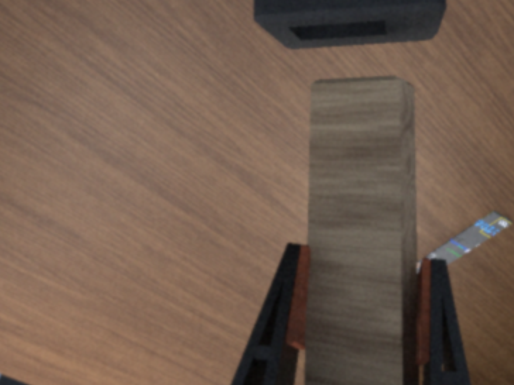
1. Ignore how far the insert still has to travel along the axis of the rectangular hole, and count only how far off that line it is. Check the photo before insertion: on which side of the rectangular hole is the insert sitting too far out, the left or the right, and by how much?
The right, 5 mm
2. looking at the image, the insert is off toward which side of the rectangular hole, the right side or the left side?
the right side
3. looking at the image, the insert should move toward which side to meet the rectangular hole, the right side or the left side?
the left side
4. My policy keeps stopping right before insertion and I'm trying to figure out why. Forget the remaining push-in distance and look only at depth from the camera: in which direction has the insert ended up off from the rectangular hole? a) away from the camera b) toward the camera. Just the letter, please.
a
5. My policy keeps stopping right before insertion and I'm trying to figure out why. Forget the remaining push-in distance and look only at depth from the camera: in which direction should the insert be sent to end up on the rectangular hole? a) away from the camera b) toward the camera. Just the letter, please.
b
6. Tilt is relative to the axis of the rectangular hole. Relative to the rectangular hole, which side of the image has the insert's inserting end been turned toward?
Right
